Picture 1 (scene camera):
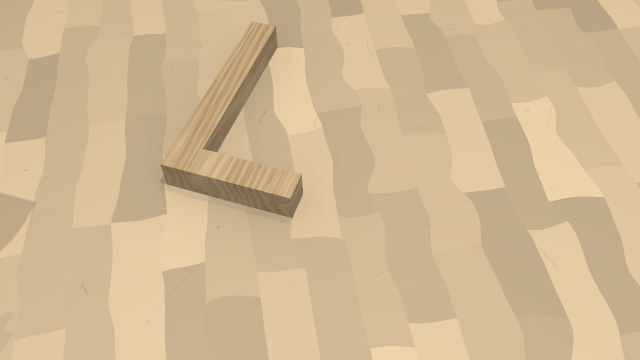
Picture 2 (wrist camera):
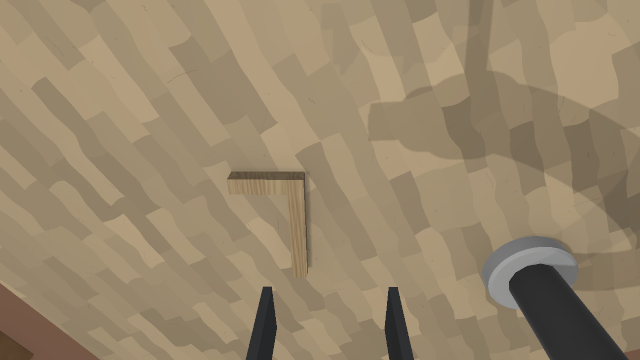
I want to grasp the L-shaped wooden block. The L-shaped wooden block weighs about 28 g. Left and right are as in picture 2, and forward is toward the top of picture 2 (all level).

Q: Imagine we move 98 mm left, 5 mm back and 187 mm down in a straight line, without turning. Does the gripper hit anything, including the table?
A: No.
